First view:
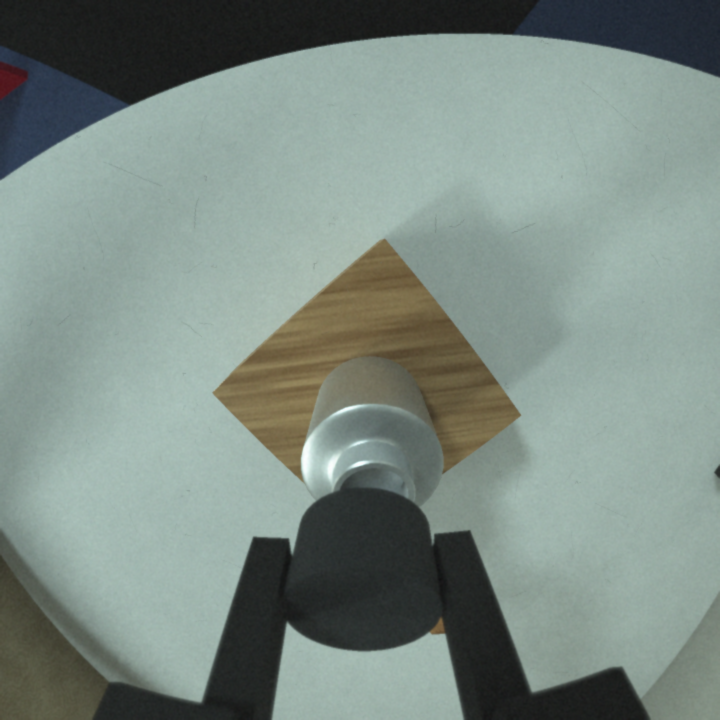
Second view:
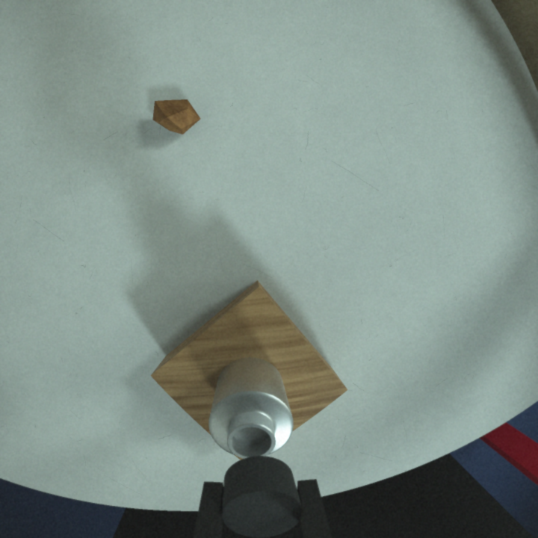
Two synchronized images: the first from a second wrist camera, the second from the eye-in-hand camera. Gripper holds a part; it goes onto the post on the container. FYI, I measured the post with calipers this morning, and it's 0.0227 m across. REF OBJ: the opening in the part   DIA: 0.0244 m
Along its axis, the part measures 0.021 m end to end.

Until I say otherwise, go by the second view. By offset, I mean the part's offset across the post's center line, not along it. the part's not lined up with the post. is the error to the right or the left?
to the right
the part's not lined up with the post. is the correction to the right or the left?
to the left
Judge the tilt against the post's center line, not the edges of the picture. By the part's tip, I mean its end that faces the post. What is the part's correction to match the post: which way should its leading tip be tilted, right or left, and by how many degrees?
Right, 2 degrees
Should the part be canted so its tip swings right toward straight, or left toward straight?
Right
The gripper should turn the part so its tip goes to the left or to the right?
So the tip goes to the right.
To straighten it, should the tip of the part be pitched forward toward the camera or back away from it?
The tip should be pitched forward toward the camera.
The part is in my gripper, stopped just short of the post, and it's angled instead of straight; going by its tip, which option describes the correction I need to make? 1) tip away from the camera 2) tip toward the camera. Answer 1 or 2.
2
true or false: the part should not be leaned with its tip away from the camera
true
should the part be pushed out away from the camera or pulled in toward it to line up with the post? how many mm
pulled in toward the camera, 5.0 mm
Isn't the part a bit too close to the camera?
No
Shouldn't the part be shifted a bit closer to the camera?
Yes
